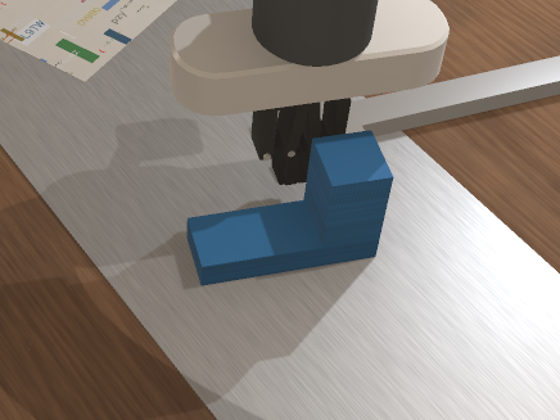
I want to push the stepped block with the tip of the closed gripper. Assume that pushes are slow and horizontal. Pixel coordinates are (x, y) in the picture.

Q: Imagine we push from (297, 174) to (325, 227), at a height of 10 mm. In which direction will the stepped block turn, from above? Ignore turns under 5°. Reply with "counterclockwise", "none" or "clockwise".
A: clockwise
